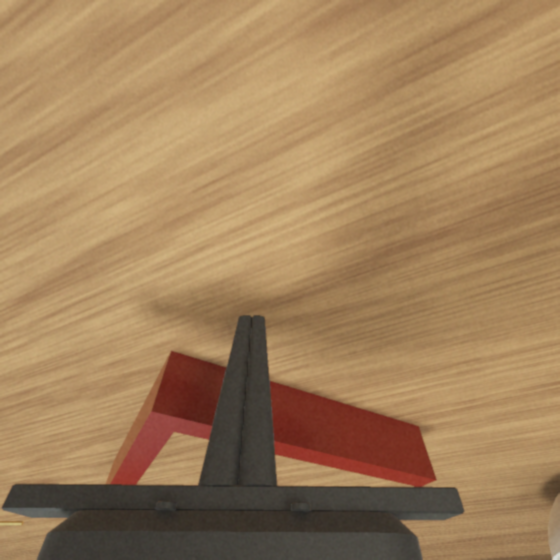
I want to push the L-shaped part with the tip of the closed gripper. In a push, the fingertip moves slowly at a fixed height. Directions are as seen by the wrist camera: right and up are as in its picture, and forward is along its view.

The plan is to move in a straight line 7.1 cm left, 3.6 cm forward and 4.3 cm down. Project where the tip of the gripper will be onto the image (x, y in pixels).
(125, 391)

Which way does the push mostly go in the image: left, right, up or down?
left

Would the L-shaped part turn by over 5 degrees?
Yes.
